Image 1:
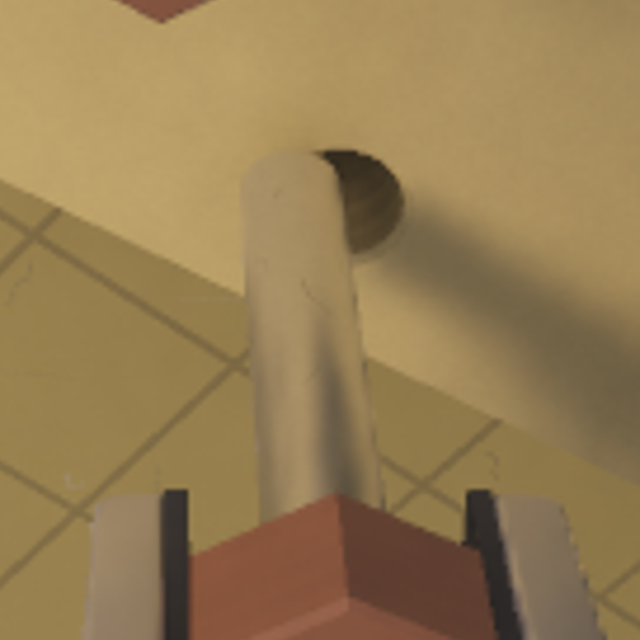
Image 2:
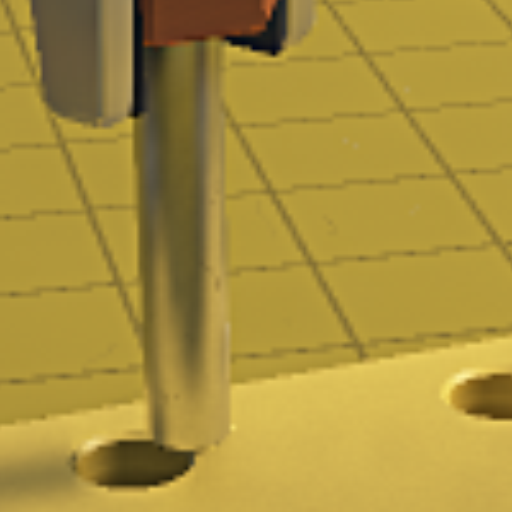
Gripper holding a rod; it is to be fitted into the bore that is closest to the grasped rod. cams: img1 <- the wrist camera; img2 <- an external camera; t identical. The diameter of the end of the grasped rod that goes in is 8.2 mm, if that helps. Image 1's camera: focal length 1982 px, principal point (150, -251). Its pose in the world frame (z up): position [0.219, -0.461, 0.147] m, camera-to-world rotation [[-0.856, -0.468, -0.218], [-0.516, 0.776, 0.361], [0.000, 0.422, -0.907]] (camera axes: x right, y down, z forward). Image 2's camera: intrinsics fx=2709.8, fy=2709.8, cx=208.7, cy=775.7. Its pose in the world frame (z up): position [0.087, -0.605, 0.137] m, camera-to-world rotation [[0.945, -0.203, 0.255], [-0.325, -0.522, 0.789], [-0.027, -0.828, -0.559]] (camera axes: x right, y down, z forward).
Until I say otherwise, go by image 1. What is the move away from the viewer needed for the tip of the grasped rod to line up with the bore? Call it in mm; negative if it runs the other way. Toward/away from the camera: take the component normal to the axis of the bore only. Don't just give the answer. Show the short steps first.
Image 1: leading end at (289, 186), bore at (338, 209)
Image 2: leading end at (189, 437), bore at (132, 459)
Let g be the gap along the axis, d the offset away from image 1's camera, and s the offset to the right in image 1
s ≈ -3.7 mm
In image 1 it looks -2.2 mm out along the axis: 0.62 g + 0.78 d + 0.01 s = -2.2
In image 2 it looks 1.8 mm out along the axis: 0.89 g + 0.26 d - 0.38 s = 1.8
Solving: g = 1.6 mm, d = -4.1 mm
=> 4.1
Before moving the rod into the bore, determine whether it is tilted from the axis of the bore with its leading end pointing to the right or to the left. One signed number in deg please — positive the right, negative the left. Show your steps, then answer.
Leading end at (289, 186)
30 mm back along its center line: (318, 466)
If it were straight, that would be at (318, 466)
The difference has a component of 0.0 px to the left
At about 15.01 px/mm, that's 0.0 / 15.01 = 0.0 mm
Its back end leans asin(0.0 / 30) = 0° that way
=> 0
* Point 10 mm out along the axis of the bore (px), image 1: (349, 290)
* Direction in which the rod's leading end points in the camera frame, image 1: [0.00, -0.42, 0.91]
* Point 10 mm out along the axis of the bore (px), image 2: (128, 364)
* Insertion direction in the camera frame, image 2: [0.03, 0.83, 0.56]
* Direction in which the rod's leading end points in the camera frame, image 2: [0.03, 0.83, 0.56]
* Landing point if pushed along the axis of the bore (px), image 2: (189, 453)
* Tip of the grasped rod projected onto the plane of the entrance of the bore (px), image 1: (288, 173)
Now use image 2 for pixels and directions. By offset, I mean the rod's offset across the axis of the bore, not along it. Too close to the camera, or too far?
Too far.
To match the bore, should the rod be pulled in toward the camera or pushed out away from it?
Pulled in
